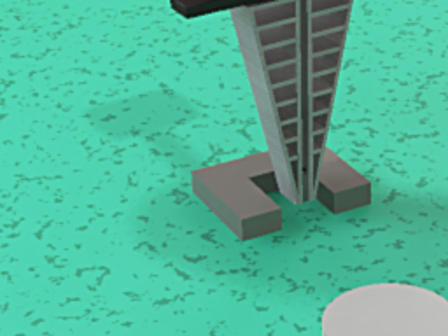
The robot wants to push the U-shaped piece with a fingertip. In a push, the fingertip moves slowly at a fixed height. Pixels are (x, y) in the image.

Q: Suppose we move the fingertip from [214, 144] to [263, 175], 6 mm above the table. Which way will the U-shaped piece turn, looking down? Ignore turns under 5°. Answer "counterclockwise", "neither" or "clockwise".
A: neither
